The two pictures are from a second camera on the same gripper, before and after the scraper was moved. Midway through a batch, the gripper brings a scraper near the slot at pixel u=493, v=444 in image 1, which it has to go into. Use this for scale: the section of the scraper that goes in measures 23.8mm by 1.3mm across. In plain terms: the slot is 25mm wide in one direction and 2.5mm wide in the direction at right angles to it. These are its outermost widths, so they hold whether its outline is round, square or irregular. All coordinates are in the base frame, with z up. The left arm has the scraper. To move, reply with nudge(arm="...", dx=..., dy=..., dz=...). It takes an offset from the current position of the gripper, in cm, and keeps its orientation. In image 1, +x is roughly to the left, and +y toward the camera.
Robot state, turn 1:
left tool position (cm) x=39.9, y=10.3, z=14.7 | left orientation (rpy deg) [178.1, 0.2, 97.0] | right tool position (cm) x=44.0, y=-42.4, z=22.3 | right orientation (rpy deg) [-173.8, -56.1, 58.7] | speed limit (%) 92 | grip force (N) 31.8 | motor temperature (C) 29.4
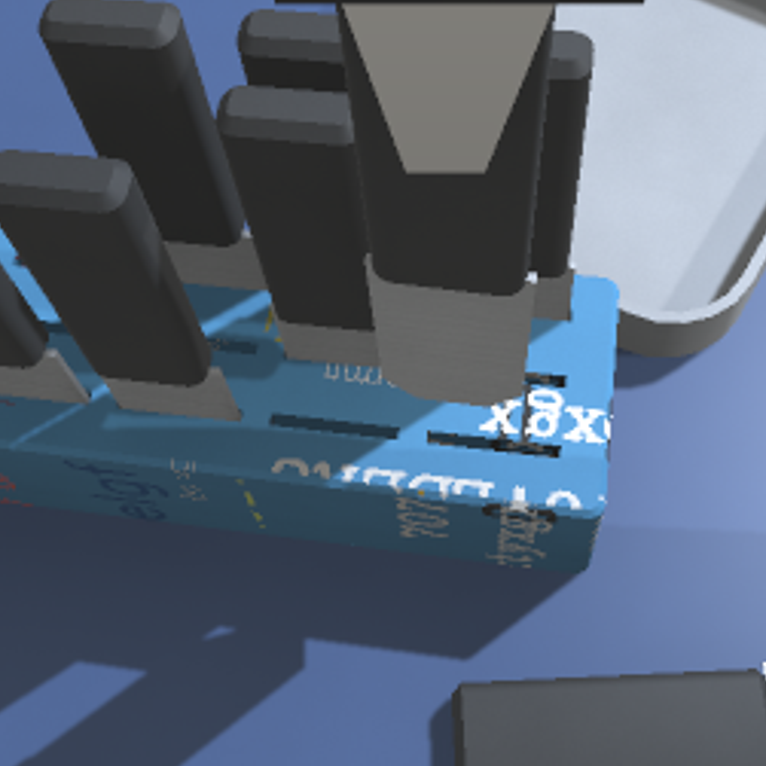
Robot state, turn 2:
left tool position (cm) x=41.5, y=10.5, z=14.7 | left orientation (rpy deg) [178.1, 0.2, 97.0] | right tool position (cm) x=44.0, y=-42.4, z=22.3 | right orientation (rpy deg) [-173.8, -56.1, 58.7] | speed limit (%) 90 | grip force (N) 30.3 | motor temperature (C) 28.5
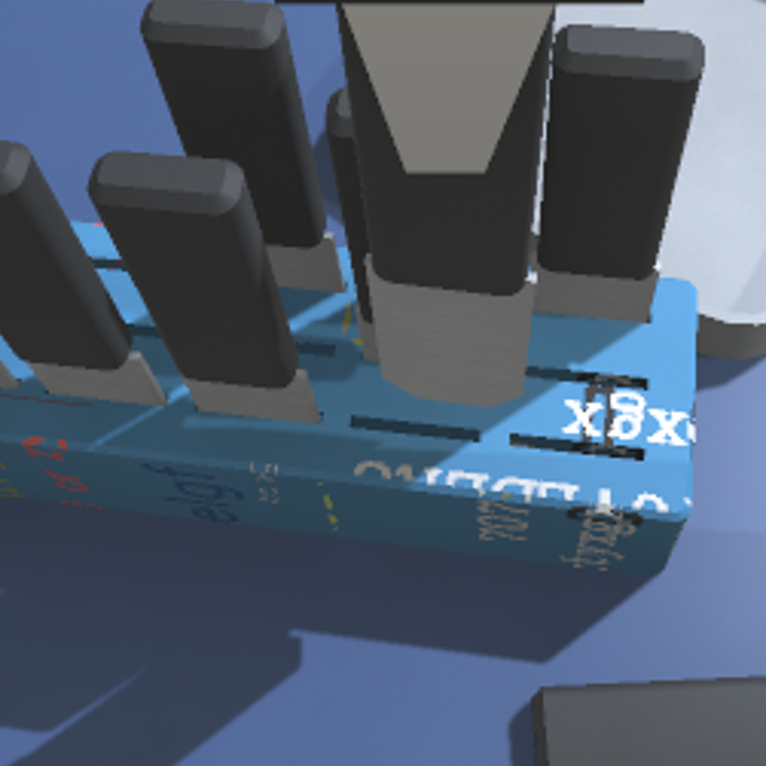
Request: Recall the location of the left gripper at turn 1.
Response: x=39.9, y=10.3, z=14.7
